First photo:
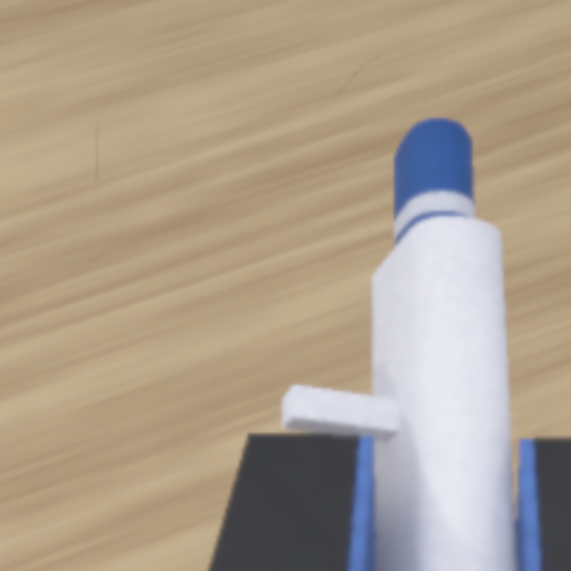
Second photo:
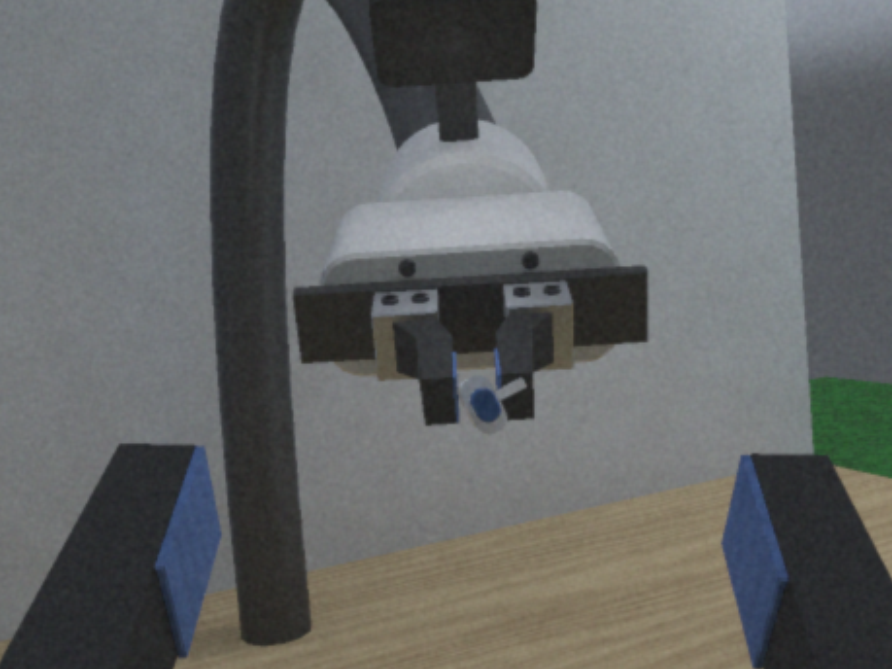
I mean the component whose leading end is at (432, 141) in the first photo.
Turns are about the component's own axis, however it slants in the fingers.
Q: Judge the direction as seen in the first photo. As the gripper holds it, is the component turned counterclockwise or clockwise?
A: clockwise

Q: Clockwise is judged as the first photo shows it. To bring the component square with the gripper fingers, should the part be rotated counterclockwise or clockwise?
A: counterclockwise

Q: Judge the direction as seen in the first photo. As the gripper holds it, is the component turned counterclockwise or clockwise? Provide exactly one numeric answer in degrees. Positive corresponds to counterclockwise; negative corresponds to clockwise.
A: -23
